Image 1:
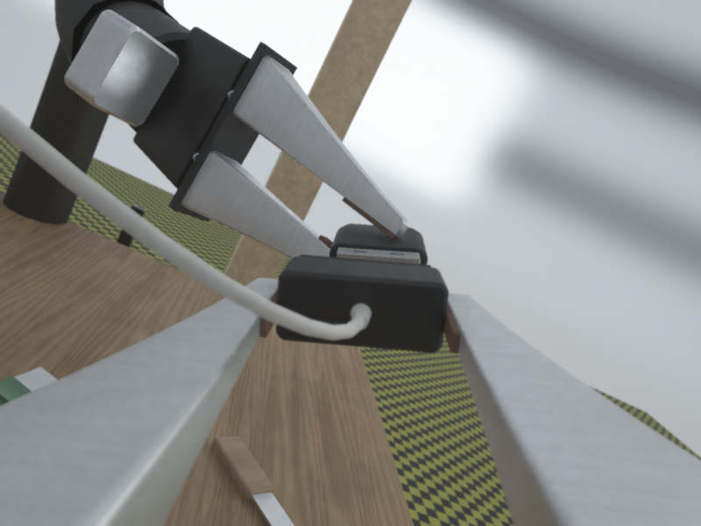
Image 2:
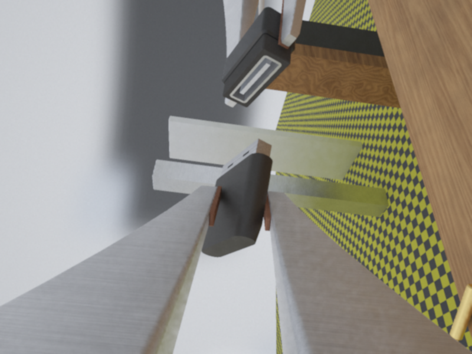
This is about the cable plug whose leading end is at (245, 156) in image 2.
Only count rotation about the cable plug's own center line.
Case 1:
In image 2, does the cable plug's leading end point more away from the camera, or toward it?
Away
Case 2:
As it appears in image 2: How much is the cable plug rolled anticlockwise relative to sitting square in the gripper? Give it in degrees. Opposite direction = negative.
-29
